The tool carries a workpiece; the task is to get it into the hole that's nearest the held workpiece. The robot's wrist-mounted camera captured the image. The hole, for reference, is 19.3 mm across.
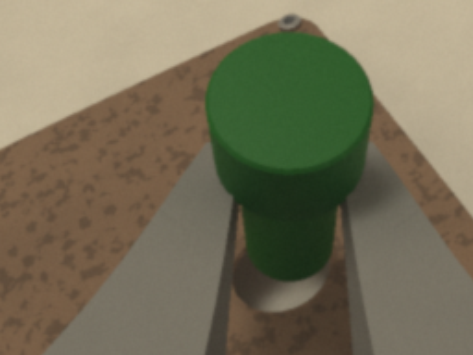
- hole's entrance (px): x=278, y=265
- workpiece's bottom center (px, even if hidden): x=289, y=243
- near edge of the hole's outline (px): x=293, y=303
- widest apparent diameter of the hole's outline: 102 px
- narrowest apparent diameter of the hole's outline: 79 px
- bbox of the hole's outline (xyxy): [229, 224, 328, 307]
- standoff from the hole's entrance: 9 mm
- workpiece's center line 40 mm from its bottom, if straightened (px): x=224, y=76
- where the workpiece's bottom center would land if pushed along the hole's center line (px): x=300, y=271

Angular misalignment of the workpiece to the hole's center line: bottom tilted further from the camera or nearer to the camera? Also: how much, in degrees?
further, 19°

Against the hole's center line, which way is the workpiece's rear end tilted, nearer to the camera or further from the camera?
nearer

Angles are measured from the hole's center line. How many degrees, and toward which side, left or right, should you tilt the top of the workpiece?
8 degrees, left

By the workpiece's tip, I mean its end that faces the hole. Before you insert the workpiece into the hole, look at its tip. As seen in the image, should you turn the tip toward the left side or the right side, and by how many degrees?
The right side, 8 degrees

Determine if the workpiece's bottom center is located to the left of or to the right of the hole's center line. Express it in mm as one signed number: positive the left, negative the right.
-3

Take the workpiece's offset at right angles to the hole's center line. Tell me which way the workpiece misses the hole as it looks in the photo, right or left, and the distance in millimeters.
Right, 3 millimeters

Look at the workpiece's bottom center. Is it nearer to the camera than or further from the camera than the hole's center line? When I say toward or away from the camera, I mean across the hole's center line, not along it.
nearer

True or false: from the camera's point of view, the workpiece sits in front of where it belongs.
True
